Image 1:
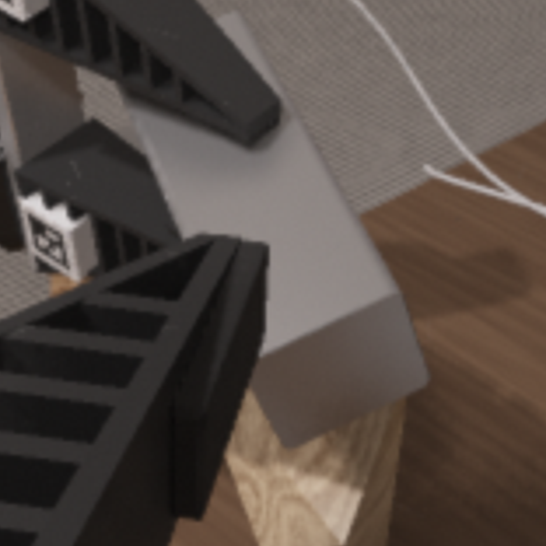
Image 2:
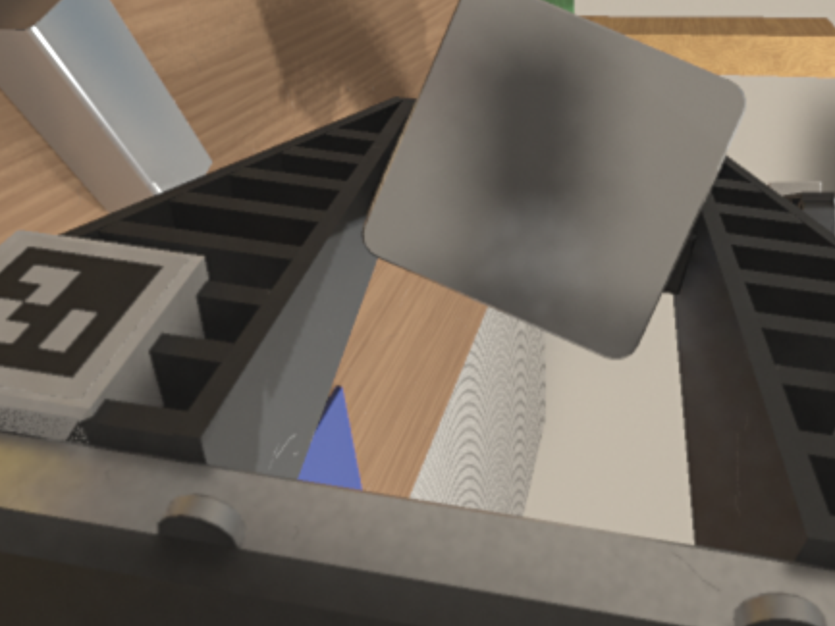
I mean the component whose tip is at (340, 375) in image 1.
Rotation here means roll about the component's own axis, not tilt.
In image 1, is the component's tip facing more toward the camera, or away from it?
Toward

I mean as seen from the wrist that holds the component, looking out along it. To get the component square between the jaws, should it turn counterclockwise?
Yes
